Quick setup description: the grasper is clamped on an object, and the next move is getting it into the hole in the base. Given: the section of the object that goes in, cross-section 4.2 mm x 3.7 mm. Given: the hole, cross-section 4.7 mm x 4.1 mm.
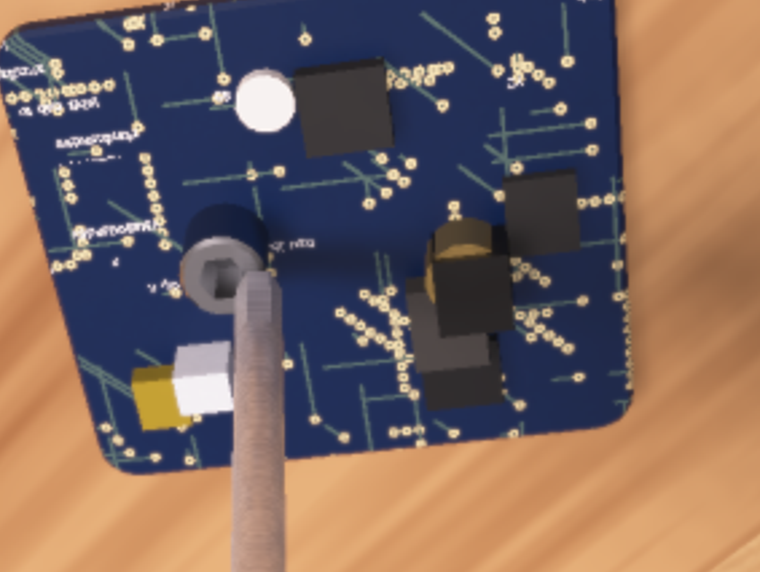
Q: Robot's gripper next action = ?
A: Swing the object's tail end 3 degrees left and 7 degrees farther from the camera, pivoting on its tip. Twist it 10 degrees counterclockwise, as seen from its tail end. Move the object 3 mm left. Then push it straight in.
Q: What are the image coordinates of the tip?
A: (258, 288)
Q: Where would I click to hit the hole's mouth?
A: (222, 279)
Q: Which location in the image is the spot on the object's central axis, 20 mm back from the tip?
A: (258, 399)
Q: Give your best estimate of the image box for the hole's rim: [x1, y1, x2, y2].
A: [198, 258, 246, 299]
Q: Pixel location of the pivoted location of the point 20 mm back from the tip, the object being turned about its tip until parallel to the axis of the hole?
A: (244, 422)
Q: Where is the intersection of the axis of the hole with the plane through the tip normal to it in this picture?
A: (222, 281)
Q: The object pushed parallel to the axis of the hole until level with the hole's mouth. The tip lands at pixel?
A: (259, 286)
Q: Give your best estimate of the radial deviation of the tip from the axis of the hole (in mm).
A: 3
